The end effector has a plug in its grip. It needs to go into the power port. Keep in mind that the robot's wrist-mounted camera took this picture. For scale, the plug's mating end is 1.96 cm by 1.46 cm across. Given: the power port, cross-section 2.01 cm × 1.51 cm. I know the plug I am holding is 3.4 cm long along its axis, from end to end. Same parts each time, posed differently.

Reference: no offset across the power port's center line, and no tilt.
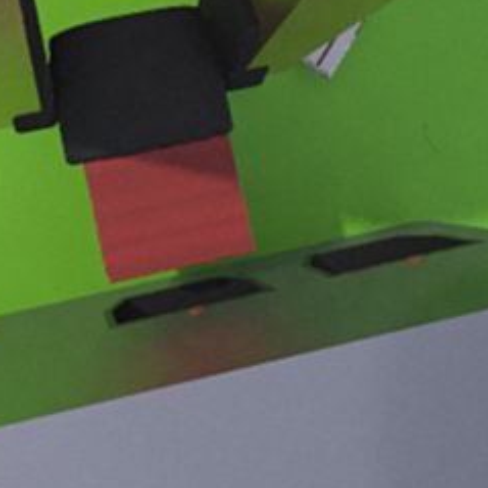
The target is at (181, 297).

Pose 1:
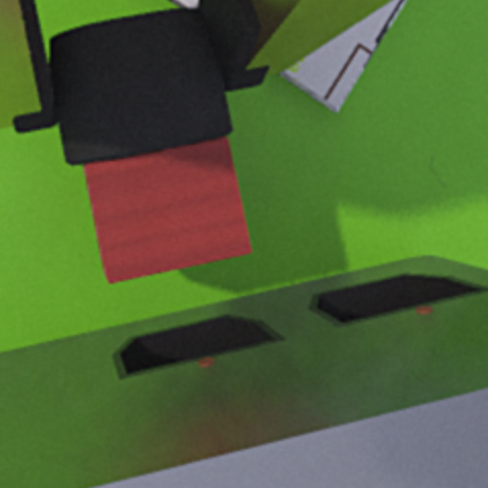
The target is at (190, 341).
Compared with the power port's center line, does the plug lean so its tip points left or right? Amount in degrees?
0 degrees
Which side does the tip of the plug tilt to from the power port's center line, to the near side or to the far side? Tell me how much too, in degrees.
0 degrees
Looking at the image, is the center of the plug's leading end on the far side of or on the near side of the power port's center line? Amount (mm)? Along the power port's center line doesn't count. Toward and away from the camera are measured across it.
0.0 mm
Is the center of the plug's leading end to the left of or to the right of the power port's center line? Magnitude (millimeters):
Left, 0.2 mm
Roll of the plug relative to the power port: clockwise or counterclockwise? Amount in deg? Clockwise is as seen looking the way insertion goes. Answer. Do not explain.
0 degrees
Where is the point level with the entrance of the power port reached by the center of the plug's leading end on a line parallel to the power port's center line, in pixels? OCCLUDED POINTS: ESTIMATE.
(188, 341)
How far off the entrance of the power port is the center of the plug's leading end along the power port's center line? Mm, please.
11.5 mm

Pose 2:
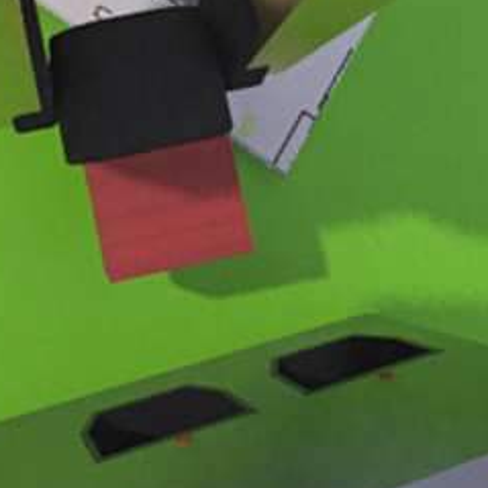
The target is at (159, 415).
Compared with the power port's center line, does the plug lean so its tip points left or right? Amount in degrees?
0 degrees
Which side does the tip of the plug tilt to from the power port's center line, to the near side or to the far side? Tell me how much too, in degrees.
0 degrees
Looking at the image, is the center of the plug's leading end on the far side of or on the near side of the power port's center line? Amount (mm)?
Near side, 0.1 mm
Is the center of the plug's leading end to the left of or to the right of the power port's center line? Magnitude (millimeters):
Right, 6.5 mm
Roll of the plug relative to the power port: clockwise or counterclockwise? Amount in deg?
Clockwise, 9 degrees
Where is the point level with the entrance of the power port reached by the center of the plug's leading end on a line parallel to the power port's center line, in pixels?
(204, 406)
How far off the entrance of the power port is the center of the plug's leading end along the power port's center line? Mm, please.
20.4 mm

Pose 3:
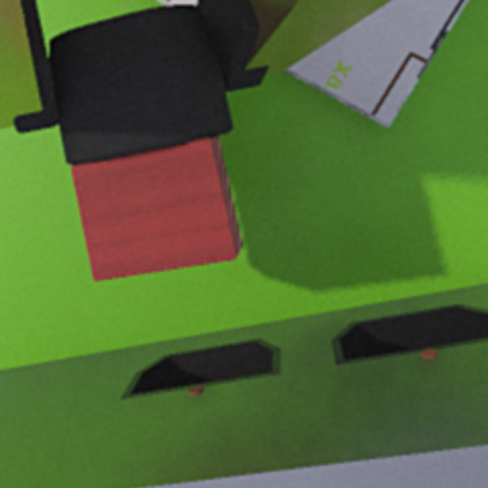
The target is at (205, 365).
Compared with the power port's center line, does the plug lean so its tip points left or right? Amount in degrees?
Left, 2 degrees
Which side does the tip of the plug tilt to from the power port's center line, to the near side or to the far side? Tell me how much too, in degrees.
0 degrees
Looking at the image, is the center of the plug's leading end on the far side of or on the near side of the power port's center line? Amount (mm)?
Near side, 5.6 mm
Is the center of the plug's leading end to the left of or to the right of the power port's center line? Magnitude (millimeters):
Left, 0.7 mm
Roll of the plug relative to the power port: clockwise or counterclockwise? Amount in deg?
Clockwise, 2 degrees
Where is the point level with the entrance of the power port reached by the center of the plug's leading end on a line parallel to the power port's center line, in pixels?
(203, 378)
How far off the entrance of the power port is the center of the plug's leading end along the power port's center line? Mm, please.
16.6 mm

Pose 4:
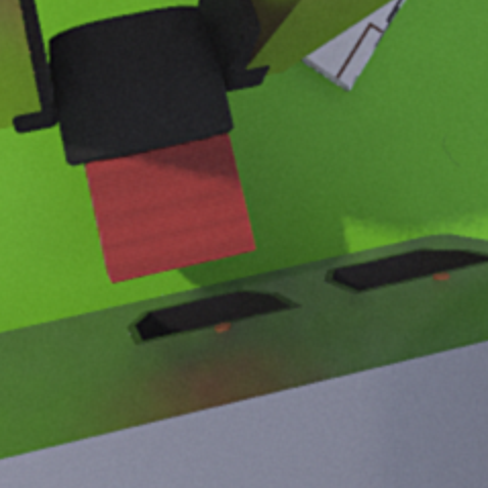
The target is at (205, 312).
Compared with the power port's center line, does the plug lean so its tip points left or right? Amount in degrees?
Right, 1 degree
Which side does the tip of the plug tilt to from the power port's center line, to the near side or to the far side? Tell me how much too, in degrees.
0 degrees
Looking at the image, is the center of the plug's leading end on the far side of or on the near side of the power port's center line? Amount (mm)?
Near side, 0.5 mm
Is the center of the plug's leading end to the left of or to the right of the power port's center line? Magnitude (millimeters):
Left, 2.7 mm
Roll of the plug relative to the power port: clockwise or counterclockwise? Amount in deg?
0 degrees
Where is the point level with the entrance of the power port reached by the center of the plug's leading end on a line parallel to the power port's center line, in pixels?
(186, 316)
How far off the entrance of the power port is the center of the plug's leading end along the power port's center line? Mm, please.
7.9 mm

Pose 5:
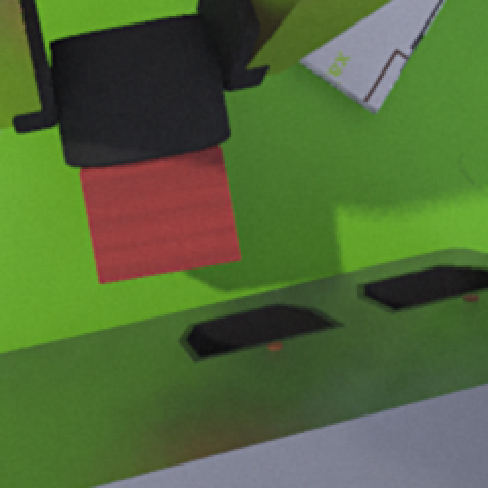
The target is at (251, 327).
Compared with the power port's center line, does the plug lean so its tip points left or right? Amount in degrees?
Left, 1 degree
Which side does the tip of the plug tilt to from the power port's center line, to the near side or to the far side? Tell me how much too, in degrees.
Far side, 5 degrees
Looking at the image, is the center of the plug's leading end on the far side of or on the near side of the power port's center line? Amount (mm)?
Near side, 5.1 mm
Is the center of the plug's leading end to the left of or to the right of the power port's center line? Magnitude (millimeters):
Left, 10.2 mm
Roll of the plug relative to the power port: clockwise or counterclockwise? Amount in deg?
Clockwise, 10 degrees
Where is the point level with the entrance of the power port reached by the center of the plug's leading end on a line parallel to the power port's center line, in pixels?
(185, 350)
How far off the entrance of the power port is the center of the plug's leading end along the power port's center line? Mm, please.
13.5 mm

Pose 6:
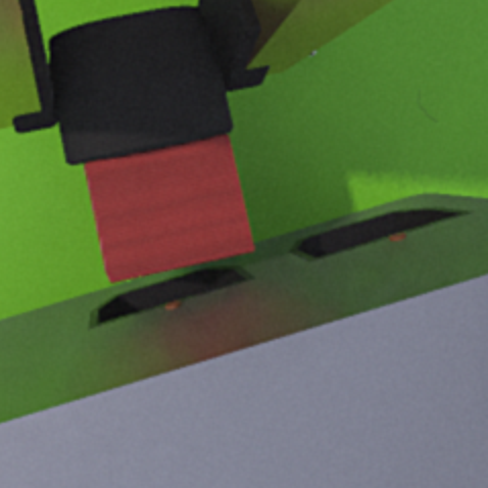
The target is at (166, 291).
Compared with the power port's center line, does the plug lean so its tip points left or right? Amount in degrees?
Left, 5 degrees
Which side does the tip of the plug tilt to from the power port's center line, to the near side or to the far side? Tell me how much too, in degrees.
0 degrees
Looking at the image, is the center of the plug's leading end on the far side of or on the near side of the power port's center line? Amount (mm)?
Far side, 0.7 mm
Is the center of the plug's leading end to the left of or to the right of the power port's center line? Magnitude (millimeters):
Right, 2.2 mm
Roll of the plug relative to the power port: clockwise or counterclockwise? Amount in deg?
Counterclockwise, 4 degrees
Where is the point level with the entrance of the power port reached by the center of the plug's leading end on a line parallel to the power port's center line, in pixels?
(181, 285)
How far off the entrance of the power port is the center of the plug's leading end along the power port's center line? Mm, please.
3.7 mm

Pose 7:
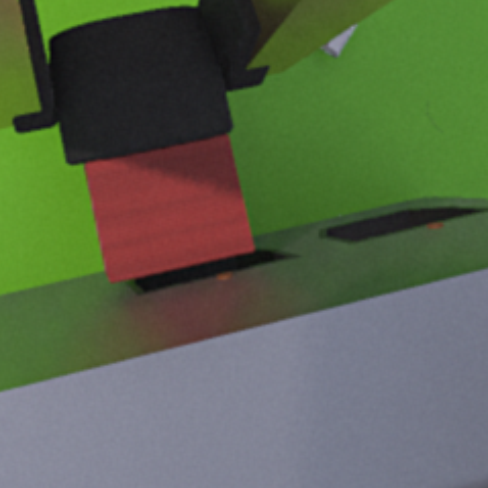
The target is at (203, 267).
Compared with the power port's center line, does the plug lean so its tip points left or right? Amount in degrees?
0 degrees
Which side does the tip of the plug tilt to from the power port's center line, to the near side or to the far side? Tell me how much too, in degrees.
0 degrees
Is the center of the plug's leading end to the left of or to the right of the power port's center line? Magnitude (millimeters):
Left, 3.9 mm
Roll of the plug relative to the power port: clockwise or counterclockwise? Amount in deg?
Clockwise, 3 degrees
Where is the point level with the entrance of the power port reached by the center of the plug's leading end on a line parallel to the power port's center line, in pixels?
(176, 272)
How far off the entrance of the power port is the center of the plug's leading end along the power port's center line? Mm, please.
1.8 mm
